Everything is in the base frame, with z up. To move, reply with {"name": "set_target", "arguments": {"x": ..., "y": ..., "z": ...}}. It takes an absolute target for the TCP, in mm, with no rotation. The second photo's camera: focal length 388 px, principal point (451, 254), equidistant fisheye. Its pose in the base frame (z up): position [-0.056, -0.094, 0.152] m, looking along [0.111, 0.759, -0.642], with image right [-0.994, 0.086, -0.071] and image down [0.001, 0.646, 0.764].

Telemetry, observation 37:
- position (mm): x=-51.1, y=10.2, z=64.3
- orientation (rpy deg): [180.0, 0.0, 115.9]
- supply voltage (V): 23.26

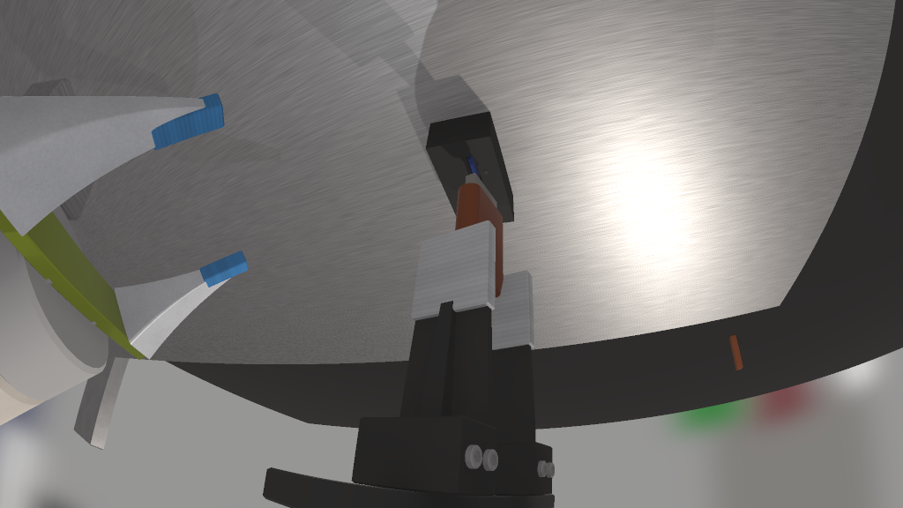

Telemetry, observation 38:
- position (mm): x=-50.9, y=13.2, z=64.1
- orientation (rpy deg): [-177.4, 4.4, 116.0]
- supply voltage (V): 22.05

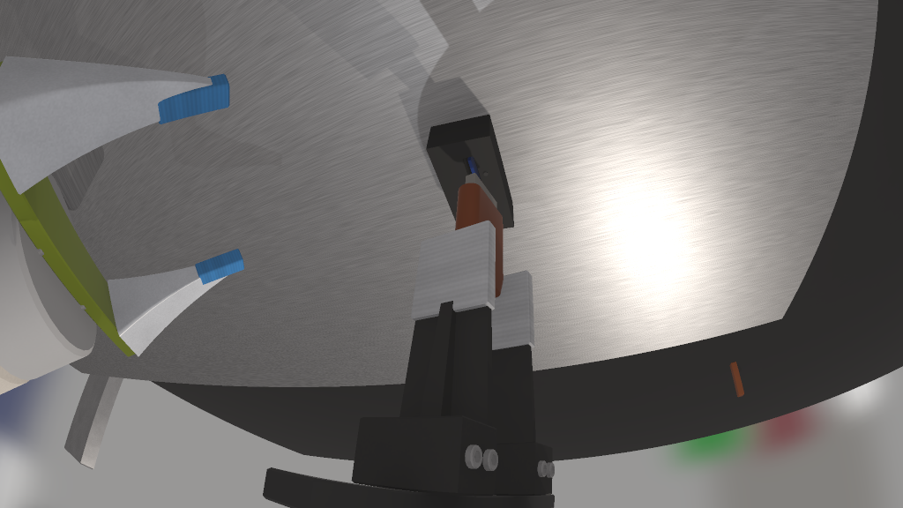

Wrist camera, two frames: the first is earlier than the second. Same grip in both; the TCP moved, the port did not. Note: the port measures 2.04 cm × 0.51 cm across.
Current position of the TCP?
x=-50.9, y=13.2, z=64.1
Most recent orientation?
[-177.4, 4.4, 116.0]
